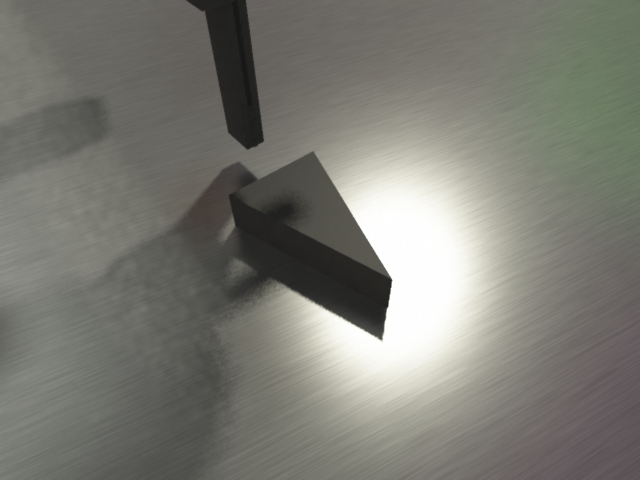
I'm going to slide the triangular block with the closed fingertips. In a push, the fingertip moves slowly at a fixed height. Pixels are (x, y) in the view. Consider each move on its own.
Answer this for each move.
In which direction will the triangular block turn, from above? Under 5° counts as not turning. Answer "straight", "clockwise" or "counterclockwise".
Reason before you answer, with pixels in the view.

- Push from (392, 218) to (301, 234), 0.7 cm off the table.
Center of mass: (308, 219)
Looking along the push, its line passes 0.6 cm left of the center of mass.
Pushing on the left turns it clockwise.
Answer: clockwise

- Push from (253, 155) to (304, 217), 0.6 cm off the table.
Center of mass: (308, 219)
The line of the push goes through the center of mass.
That leaves almost no lever to turn it.
Answer: straight
